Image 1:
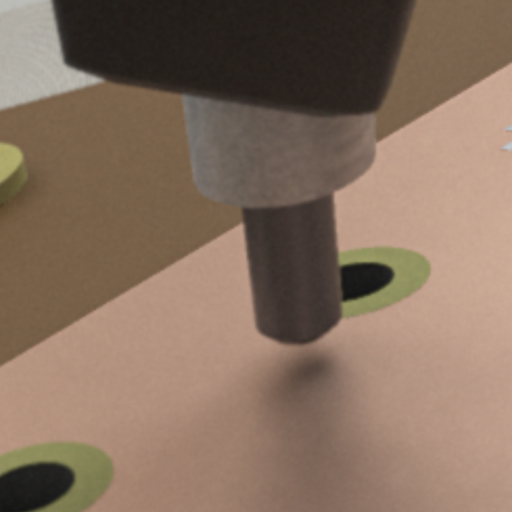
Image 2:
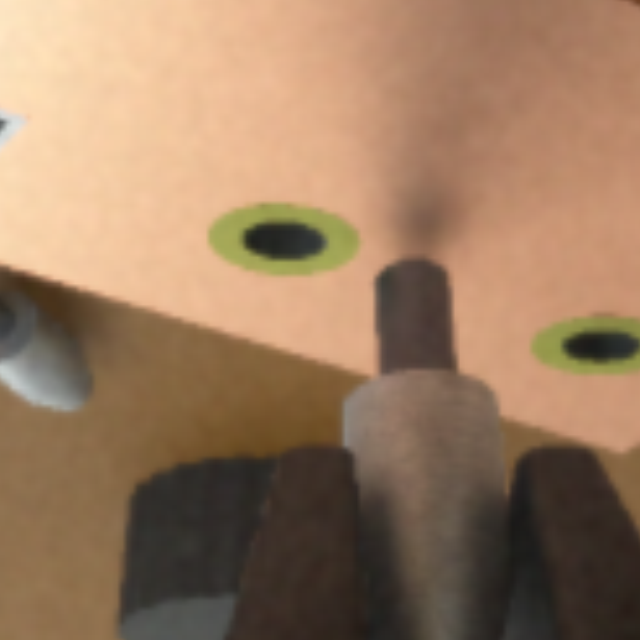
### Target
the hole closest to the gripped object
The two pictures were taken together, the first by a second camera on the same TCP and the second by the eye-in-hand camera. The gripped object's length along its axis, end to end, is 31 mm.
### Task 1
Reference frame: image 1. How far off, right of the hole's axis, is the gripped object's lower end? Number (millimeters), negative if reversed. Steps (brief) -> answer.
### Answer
Leading end at (299, 329), hole at (348, 282)
Gap along the axis ≈ 1.3 mm
Pushed straight in, it lands at (302, 348)
Its miss has a component of 55.7 px left
Scale that way ≈ 15.59 px/mm
Offset = 55.7 / 15.59 = 3.6 mm
Answer: -3.6

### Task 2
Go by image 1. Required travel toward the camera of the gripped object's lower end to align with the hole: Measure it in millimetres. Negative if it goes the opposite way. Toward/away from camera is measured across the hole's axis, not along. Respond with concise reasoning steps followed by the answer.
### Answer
Image 1: leading end at (299, 329), hole at (348, 282)
Image 2: leading end at (411, 271), hole at (283, 240)
Let g be the gap along the axis, d the offset away from image 1's camera, and s the offset to the right in image 1
s ≈ -3.6 mm
In image 1 it looks -2.2 mm out along the axis: 0.92 g + 0.4 d + 0.01 s = -2.2
In image 2 it looks 9.2 mm across the axis (right is positive): -0.96 d - 0.29 s = 9.2
Solving: g = 1.3 mm, d = -8.5 mm
Answer: -8.5

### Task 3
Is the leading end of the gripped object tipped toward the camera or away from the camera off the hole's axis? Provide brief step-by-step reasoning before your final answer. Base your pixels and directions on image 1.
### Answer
If it were straight, the gripped object would be seen about 65° from end-on
It's seen about 59° from end-on
Its tail end leans 65 - 59 = 6° toward the camera, so its leading end points away from the camera
Answer: away

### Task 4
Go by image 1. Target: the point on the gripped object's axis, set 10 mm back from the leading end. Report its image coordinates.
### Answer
(285, 179)

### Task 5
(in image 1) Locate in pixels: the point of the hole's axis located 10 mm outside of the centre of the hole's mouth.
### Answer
(326, 137)

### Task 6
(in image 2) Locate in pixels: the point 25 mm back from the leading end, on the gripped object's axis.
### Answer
(432, 596)

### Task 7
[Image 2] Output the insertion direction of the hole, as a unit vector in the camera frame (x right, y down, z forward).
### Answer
[0.08, -0.92, 0.38]

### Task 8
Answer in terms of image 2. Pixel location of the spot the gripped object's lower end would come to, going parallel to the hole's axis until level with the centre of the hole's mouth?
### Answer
(411, 254)
